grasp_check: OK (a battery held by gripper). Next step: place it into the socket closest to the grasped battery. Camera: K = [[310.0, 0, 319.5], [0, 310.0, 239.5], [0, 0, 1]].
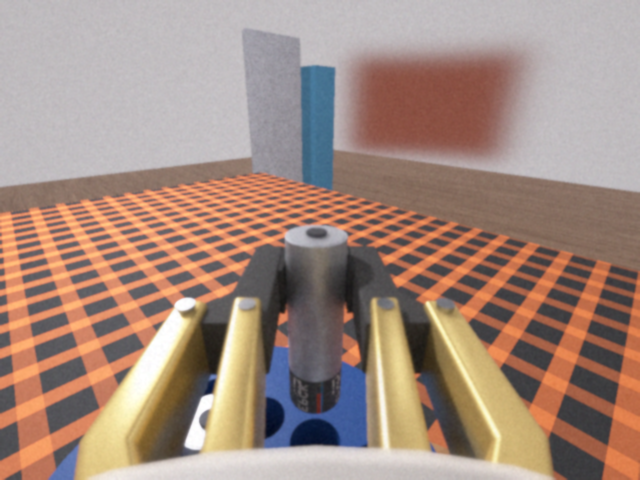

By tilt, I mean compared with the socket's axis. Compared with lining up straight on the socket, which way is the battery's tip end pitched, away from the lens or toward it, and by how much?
Toward the lens, 2°
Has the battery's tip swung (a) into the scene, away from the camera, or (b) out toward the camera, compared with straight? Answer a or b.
b
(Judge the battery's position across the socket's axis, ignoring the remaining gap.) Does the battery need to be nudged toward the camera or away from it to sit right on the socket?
Toward it
